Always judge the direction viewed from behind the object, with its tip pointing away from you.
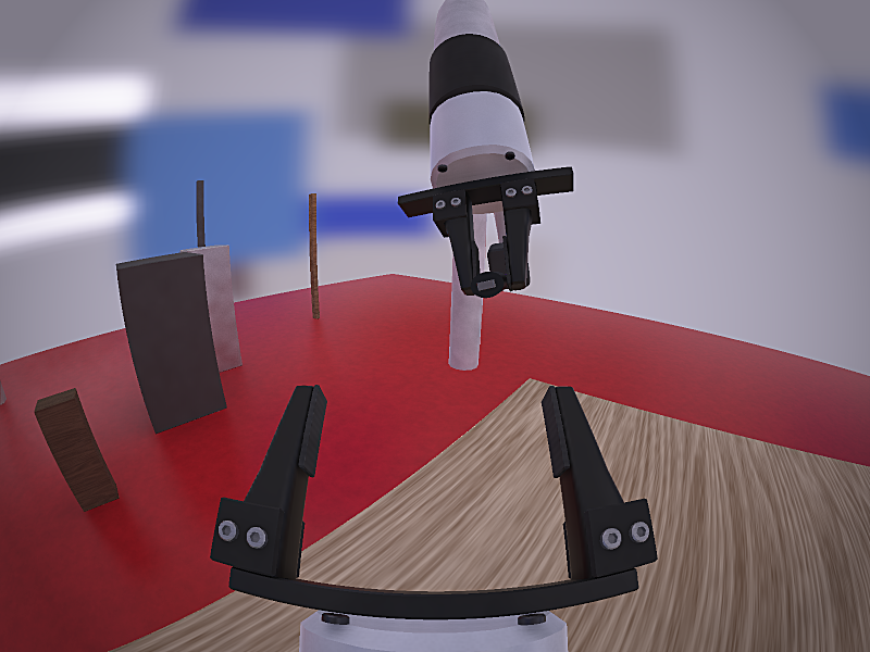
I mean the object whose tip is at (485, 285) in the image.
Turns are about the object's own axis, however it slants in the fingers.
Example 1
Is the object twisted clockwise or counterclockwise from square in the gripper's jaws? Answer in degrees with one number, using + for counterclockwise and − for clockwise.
-6
